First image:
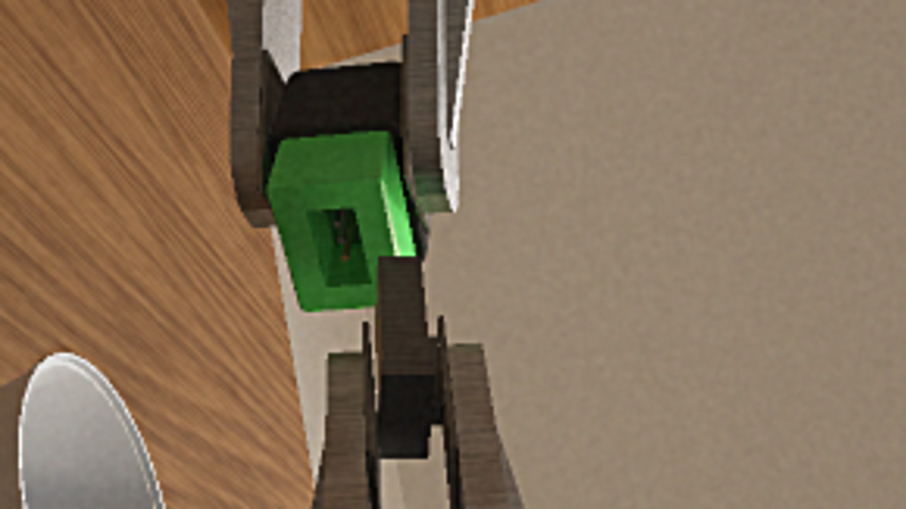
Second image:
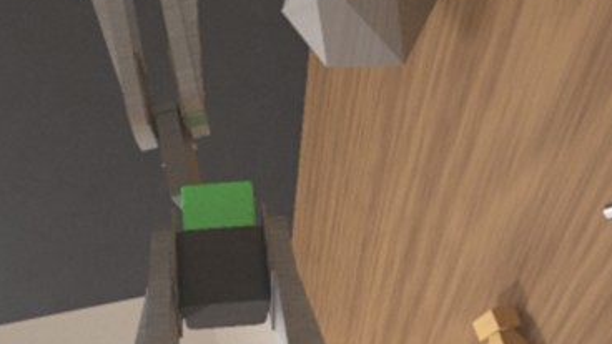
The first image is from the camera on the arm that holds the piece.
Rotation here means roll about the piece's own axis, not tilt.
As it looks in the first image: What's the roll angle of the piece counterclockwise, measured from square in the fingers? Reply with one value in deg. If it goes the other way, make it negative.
-6
